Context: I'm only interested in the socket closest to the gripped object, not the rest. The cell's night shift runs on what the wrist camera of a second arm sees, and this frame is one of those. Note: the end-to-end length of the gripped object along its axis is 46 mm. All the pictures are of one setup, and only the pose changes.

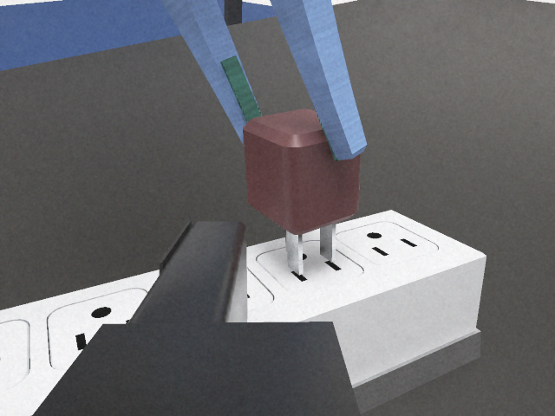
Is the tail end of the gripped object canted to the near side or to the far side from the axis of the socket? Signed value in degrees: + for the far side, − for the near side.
-3

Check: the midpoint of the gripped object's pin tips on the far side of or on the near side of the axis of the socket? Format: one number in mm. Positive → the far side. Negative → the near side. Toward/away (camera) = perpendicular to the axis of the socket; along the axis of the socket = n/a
0.8

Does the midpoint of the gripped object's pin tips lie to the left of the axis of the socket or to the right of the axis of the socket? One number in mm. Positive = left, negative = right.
1.7

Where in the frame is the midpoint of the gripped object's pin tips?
(302, 257)

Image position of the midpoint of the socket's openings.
(308, 263)

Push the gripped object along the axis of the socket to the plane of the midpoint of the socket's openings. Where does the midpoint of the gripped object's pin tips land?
(302, 262)

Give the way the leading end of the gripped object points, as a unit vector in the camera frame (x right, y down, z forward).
[0.04, 0.91, 0.42]

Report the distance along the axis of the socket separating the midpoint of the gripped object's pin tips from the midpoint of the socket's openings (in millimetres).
1.8

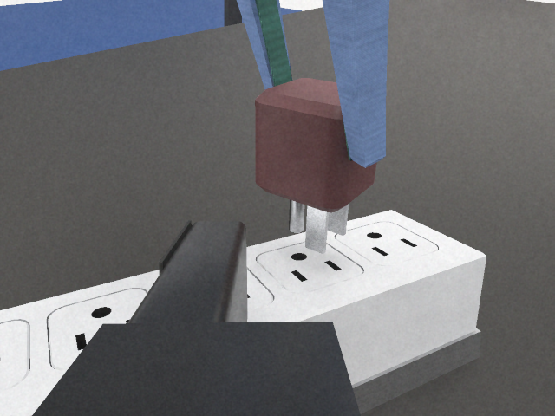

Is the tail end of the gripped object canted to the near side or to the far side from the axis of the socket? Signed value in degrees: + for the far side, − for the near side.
-7

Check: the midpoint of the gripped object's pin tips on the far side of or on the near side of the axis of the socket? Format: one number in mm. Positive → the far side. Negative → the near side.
-2.3

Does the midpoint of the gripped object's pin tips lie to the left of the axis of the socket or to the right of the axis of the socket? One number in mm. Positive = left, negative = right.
-1.3

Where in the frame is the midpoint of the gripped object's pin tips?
(311, 236)

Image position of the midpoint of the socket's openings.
(308, 263)

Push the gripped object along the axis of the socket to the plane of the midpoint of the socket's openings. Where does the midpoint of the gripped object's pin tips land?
(311, 267)

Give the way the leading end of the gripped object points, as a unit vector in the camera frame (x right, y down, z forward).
[-0.02, 0.88, 0.48]

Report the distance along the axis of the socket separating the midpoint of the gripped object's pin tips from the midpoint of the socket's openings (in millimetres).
11.2

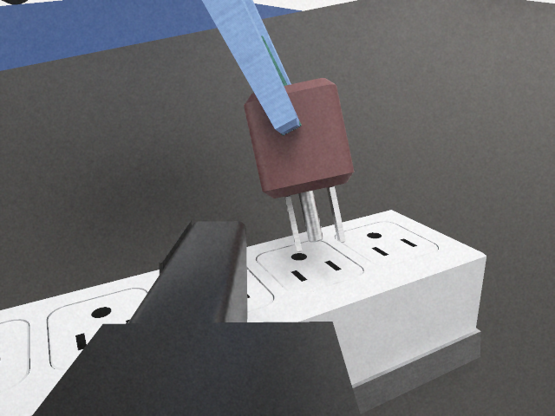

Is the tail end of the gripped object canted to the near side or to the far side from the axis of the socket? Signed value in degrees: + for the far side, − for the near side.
17

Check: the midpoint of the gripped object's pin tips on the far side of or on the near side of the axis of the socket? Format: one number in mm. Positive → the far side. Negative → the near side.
-8.2

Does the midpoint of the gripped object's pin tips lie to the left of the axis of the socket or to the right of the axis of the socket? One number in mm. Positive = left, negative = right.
-3.3

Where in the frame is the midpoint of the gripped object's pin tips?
(318, 243)

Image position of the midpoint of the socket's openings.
(308, 263)

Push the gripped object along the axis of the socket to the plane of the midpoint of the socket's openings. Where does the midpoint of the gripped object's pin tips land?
(318, 276)

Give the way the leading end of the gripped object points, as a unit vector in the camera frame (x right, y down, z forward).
[0.21, 0.98, 0.06]

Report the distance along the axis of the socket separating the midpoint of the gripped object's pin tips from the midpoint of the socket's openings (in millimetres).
11.5

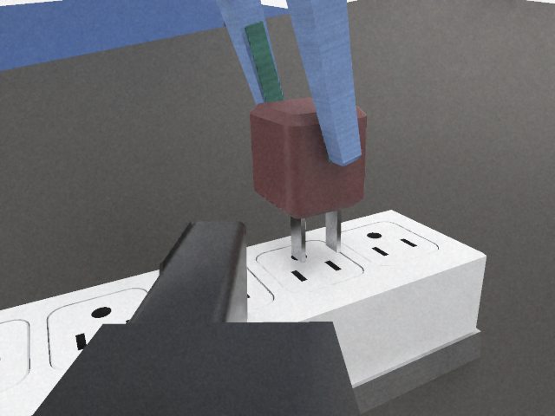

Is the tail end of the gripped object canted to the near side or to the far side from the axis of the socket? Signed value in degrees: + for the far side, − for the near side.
0

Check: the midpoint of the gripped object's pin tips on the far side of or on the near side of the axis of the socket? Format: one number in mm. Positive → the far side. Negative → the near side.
0.0

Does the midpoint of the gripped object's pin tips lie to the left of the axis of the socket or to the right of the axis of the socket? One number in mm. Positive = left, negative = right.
0.0

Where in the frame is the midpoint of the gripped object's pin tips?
(307, 247)

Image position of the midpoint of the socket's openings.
(308, 263)

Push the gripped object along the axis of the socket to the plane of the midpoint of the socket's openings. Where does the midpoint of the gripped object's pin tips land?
(308, 263)

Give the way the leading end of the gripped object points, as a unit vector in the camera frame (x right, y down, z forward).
[0.04, 0.93, 0.37]

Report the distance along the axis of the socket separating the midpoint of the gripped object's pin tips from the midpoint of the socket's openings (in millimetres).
5.9

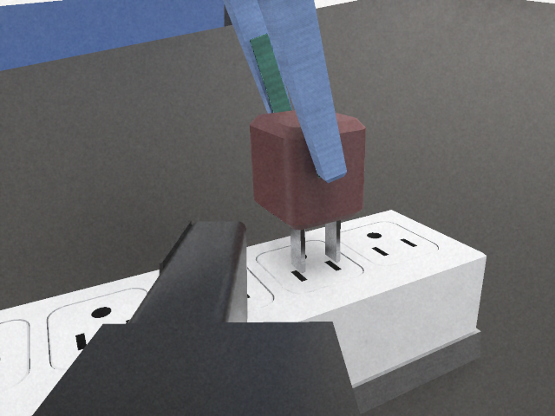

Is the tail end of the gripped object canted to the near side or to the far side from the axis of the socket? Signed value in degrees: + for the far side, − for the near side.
0

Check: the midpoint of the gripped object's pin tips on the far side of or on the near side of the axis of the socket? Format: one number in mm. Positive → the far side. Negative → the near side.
-0.1

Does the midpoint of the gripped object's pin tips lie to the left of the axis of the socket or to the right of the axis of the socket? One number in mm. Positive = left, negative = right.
0.1

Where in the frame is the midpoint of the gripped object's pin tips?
(307, 257)

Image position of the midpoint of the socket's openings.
(308, 263)

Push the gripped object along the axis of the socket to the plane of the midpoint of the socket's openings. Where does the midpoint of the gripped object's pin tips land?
(307, 264)

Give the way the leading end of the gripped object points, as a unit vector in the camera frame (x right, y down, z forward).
[0.04, 0.93, 0.37]

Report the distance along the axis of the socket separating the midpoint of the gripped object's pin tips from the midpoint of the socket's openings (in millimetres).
2.5

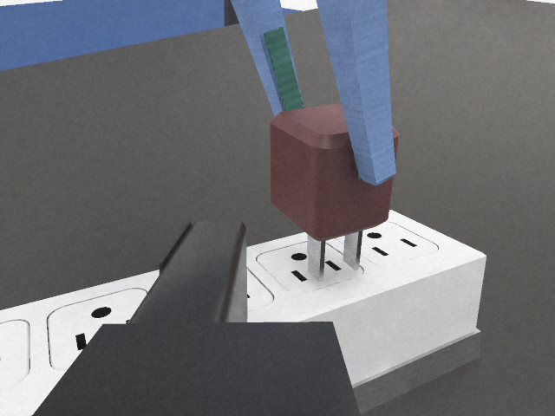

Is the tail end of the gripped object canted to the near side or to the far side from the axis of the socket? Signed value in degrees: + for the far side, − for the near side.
-5

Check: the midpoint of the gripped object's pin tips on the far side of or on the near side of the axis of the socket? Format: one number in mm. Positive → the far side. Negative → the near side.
-7.0

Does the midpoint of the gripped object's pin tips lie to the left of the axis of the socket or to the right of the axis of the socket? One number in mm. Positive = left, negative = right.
-5.1

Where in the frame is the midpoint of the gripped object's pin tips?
(324, 262)

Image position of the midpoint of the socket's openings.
(308, 263)

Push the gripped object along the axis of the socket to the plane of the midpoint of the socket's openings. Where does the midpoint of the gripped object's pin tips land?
(324, 274)

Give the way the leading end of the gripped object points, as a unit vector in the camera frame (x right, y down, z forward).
[0.00, 0.89, 0.45]

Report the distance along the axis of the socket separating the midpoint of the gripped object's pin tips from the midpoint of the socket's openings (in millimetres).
4.3

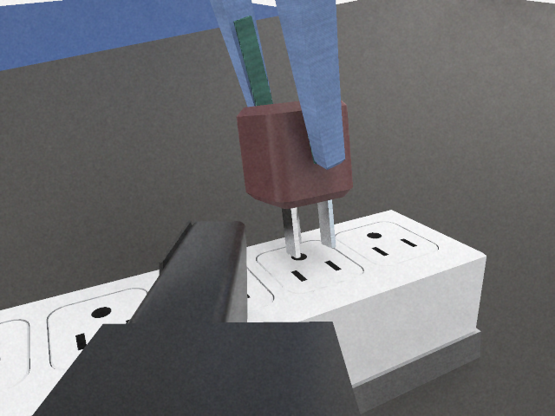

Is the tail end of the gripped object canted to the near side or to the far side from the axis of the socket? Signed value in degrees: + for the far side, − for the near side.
9

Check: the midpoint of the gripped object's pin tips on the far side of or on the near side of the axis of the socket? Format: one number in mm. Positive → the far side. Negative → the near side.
-0.8

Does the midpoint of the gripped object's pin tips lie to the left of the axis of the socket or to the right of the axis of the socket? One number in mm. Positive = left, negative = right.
1.4

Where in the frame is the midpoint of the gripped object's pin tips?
(303, 247)

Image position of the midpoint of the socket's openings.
(308, 263)

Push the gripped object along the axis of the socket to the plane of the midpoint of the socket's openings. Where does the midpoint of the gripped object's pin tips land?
(303, 265)

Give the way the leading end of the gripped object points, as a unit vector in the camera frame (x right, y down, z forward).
[0.11, 0.97, 0.22]

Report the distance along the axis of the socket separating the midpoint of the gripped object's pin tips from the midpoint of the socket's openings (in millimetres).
6.5
